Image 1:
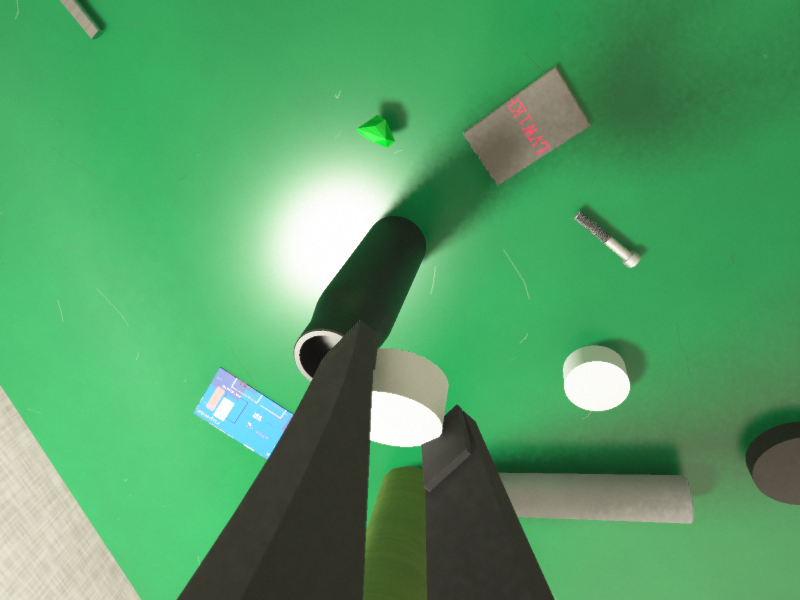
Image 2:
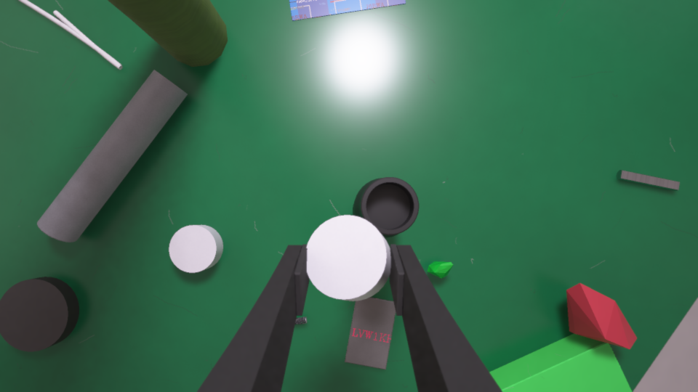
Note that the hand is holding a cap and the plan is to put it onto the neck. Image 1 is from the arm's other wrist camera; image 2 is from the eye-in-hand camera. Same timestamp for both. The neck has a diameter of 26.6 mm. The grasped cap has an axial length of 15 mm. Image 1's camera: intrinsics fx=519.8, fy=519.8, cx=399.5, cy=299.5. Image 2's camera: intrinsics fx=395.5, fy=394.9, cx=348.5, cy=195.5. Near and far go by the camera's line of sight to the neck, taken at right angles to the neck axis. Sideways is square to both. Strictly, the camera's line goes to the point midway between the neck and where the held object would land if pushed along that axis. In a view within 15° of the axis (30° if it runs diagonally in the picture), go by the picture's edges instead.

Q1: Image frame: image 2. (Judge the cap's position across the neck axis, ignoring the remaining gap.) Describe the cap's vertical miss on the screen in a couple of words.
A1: Too far down
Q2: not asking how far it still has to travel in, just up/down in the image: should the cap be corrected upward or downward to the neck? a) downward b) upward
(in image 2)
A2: b
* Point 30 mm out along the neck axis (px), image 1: (295, 417)
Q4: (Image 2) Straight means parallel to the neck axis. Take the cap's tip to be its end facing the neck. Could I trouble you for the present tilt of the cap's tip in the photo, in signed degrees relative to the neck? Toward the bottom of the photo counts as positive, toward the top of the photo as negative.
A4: +14°
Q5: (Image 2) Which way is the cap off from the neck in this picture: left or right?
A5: left
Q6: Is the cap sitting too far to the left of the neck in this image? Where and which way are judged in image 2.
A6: Yes
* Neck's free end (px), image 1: (328, 361)
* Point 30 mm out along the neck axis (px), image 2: (398, 203)
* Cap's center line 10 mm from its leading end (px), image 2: (347, 257)
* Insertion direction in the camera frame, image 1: [0.22, -0.47, 0.85]
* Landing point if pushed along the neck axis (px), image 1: (406, 356)
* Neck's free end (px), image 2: (390, 205)
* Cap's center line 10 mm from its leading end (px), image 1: (391, 405)
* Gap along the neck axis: 12.4 mm
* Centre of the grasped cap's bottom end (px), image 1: (397, 378)
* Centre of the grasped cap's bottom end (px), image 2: (353, 261)
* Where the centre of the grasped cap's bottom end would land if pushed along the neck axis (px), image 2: (353, 258)
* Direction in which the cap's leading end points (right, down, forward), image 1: [0.18, -0.74, 0.64]
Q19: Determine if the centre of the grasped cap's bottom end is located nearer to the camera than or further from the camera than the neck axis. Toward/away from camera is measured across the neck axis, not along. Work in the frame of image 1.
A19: Nearer
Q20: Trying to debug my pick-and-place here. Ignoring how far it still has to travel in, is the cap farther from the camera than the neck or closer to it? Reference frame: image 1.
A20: Closer
